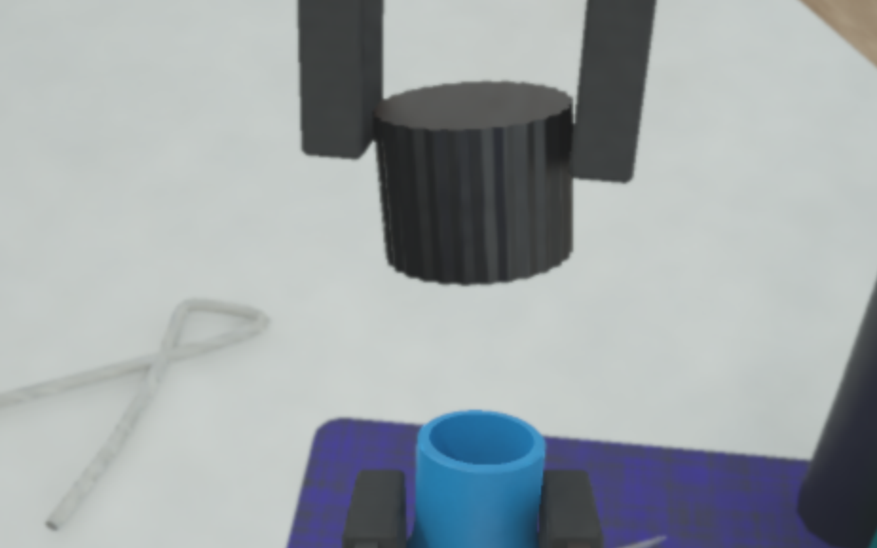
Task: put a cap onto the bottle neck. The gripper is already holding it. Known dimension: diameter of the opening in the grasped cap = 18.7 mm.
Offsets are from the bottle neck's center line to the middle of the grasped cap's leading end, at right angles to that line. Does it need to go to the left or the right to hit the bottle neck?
right
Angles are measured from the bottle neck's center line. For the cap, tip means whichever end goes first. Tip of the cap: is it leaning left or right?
Right.
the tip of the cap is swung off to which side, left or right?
right
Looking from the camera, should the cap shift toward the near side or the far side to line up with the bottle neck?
Far side
